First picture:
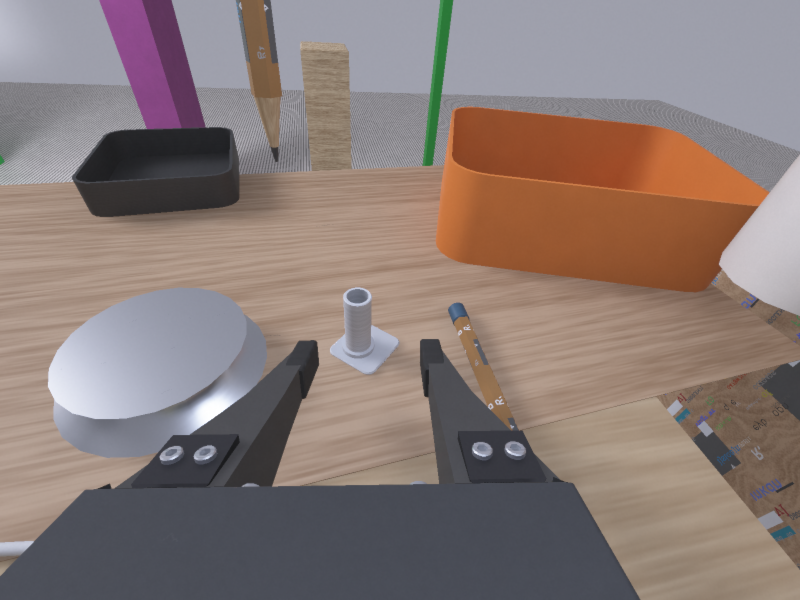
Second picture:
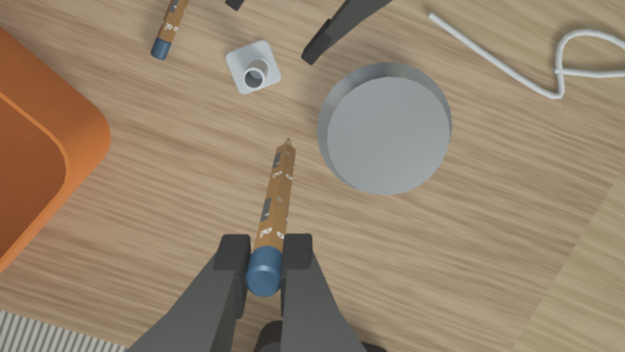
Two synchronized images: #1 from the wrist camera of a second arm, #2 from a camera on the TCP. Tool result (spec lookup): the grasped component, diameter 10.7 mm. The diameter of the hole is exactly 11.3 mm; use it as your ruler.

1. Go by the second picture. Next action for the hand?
Move the grasped component 23.7 mm left and 20.1 mm up in the image. Then slide it straight in.
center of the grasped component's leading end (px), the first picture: (276, 161)
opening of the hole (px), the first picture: (357, 296)
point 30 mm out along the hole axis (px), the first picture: (356, 246)
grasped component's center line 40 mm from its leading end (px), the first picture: (258, 35)
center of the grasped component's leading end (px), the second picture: (288, 139)
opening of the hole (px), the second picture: (253, 79)
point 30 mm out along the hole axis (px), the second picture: (248, 88)
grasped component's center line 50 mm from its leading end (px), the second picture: (282, 174)
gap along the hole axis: 66.1 mm
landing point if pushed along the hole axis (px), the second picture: (291, 110)
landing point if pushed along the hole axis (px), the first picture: (296, 290)

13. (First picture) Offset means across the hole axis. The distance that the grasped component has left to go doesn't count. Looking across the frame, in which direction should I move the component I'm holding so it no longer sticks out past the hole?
To the right.
